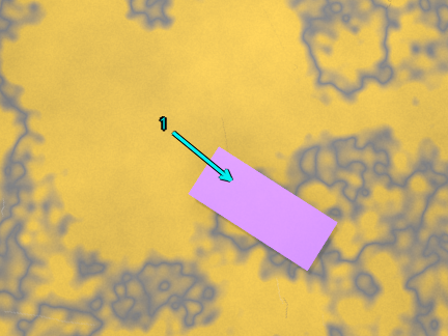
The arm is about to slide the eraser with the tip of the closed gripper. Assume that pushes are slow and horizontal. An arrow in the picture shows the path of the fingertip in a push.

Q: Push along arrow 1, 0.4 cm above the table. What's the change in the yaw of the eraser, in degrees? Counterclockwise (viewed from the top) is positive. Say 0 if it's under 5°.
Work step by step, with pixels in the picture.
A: The push goes from (174, 133) to (230, 179).
In the picture, it goes mostly right.
The center of mass is at (262, 207).
The push's line passes through the center of mass.
Pushing right, through the center of mass, slides it with almost no turn.
Answer: 0
